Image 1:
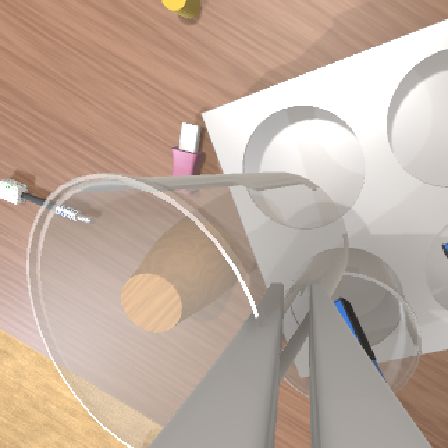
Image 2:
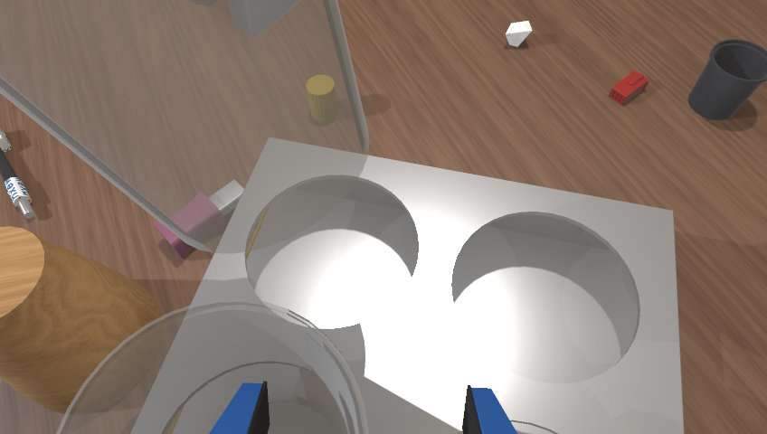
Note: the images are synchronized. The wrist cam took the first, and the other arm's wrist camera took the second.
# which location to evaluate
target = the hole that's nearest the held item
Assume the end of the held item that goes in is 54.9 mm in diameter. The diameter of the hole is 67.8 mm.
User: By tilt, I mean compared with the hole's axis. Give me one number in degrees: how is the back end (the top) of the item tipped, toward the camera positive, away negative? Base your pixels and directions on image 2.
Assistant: -13°
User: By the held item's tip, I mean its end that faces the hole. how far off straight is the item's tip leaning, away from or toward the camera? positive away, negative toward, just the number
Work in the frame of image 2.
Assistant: -13°
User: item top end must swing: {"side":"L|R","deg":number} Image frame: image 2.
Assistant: {"side":"R","deg":11}
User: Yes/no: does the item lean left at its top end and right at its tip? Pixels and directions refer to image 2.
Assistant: yes
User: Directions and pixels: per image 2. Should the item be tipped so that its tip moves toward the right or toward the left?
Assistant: Its tip should move toward the left.
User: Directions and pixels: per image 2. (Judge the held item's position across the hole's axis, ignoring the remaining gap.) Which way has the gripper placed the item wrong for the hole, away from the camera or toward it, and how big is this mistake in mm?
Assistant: Toward the camera, 13 mm.
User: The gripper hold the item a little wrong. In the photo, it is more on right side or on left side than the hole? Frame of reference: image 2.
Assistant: Left side
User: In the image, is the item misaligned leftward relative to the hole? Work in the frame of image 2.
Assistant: Yes
